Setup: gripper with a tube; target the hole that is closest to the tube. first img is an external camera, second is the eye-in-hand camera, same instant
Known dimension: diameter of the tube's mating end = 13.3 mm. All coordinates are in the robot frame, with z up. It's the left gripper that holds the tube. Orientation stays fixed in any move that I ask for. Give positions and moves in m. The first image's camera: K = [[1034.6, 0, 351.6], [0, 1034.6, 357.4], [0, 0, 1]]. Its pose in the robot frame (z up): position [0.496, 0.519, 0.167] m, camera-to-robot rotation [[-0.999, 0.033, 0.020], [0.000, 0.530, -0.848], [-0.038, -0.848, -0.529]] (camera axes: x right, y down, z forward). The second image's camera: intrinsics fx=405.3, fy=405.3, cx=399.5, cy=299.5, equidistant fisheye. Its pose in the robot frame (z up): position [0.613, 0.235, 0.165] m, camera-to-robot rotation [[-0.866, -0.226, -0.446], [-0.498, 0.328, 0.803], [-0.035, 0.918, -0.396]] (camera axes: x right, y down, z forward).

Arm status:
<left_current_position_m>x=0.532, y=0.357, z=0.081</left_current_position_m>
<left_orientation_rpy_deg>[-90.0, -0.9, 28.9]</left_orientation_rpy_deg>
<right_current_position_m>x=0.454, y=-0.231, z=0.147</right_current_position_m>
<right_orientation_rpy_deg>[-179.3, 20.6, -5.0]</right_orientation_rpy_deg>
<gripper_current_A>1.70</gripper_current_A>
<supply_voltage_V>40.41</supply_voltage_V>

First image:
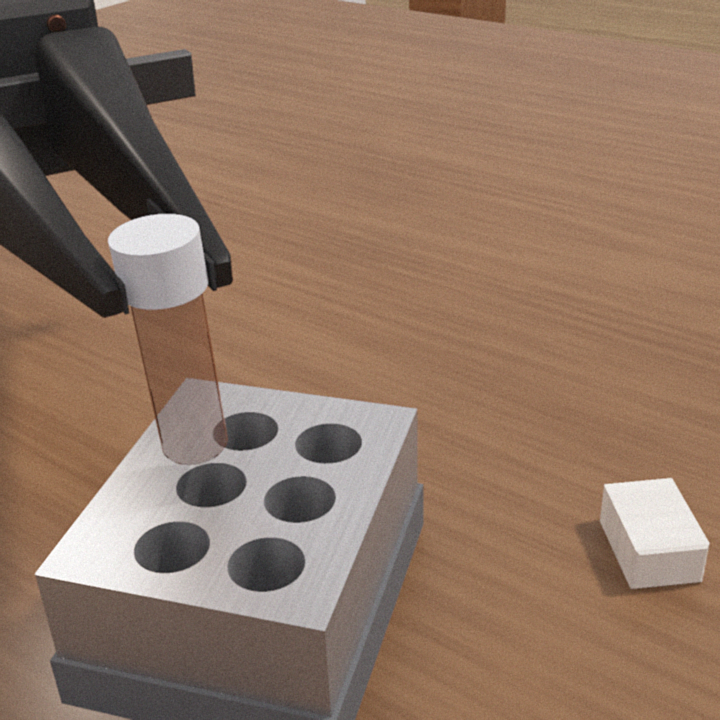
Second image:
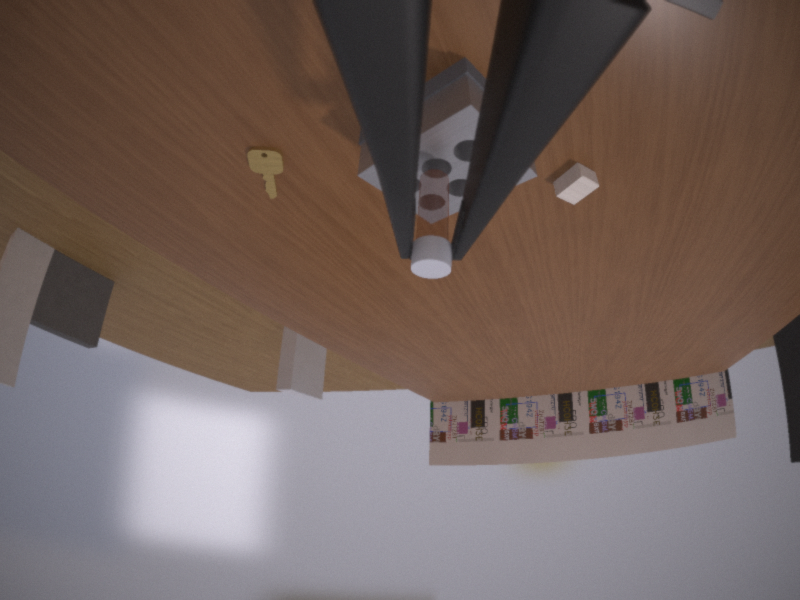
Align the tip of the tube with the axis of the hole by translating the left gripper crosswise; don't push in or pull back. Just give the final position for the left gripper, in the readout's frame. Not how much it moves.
x=0.530, y=0.359, z=0.081
